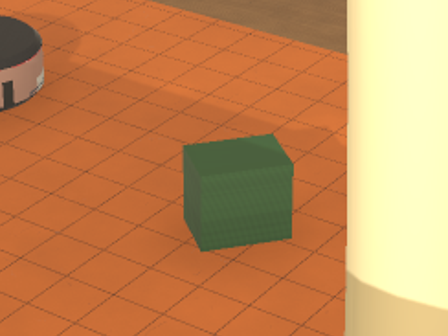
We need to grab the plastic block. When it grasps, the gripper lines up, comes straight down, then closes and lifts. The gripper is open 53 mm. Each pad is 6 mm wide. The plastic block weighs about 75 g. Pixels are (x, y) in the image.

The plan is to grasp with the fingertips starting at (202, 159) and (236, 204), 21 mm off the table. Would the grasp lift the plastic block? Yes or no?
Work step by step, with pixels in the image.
Way in: a finger hits the plastic block at (242, 166).
Answer: No
